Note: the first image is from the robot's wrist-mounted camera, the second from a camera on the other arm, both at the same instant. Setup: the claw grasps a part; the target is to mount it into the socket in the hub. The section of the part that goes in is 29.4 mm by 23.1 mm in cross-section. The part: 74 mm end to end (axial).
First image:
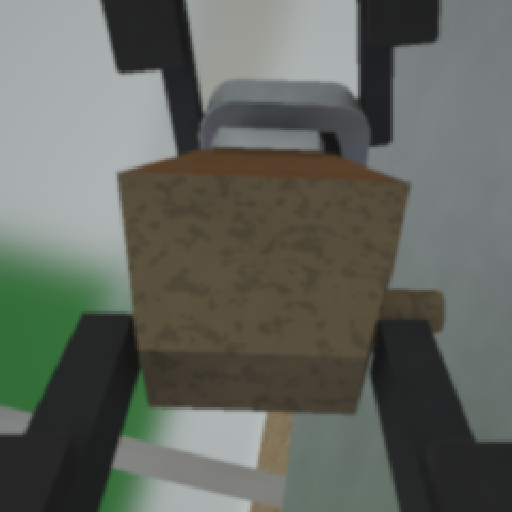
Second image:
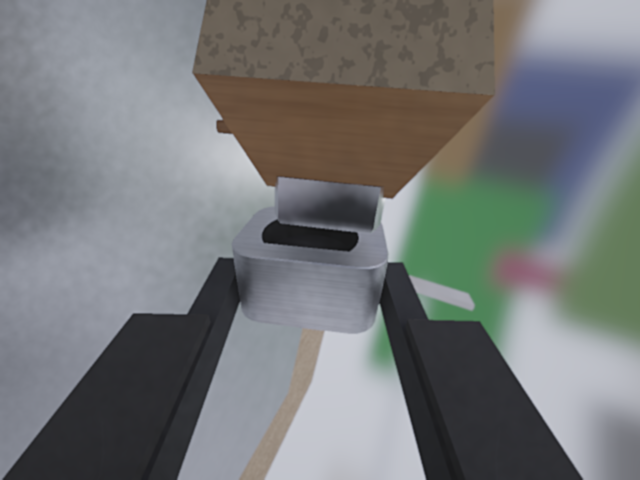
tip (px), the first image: (267, 158)
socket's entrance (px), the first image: (286, 162)
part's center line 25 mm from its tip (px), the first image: (264, 211)
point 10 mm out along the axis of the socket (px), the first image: (287, 176)
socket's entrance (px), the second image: (310, 233)
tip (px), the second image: (327, 218)
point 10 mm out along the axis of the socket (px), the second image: (311, 202)
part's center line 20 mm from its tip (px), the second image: (334, 142)
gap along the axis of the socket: 7.3 mm
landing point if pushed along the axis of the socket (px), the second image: (326, 240)
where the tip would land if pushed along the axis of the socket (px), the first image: (267, 148)
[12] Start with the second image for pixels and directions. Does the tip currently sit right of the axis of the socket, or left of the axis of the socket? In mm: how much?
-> 4.8 mm right
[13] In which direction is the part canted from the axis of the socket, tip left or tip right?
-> left
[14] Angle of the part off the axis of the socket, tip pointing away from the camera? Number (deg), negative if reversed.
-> -6
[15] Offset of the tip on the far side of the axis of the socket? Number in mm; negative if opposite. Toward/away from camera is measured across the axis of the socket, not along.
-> -4.2
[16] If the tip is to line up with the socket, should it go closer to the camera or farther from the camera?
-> farther
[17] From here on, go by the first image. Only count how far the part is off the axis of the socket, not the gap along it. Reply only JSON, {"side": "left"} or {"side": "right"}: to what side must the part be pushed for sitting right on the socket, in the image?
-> {"side": "right"}
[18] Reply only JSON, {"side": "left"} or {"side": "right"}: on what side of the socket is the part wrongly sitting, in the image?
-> {"side": "left"}
